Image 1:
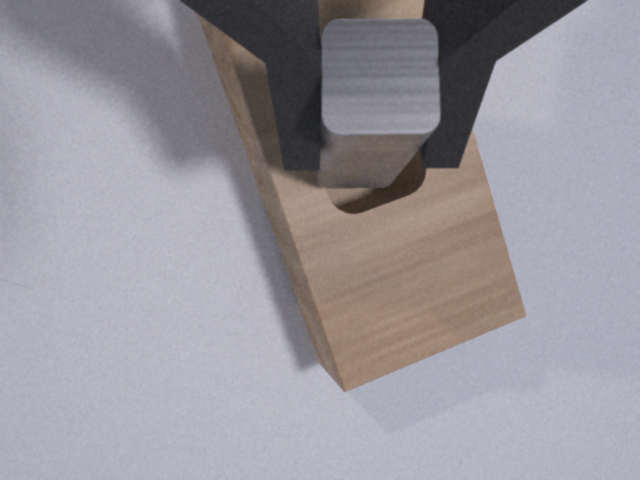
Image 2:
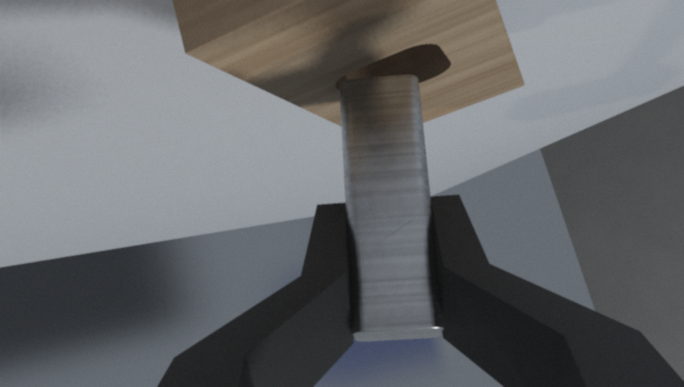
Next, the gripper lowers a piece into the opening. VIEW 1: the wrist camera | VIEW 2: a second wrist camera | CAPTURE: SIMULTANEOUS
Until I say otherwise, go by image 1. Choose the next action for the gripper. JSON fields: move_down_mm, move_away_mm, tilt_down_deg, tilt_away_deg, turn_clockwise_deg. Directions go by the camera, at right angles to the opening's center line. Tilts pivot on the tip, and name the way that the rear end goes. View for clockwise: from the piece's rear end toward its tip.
{"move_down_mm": 1.0, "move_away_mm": 4.6, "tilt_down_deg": 11, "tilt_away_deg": 11, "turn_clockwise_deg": -19}
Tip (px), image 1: [354, 149]
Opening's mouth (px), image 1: [369, 153]
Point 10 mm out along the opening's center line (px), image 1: [384, 152]
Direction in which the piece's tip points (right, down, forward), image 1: [-0.02, 0.07, 1.00]
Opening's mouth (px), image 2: [394, 75]
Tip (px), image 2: [379, 96]
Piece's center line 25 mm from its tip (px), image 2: [387, 203]
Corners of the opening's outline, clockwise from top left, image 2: [326, 82], [433, 37], [455, 68], [363, 105]
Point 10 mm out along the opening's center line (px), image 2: [407, 116]
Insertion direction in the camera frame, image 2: [-0.26, -0.95, 0.17]
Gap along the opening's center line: 3.9 mm
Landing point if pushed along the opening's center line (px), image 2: [374, 79]
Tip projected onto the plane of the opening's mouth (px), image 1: [349, 149]
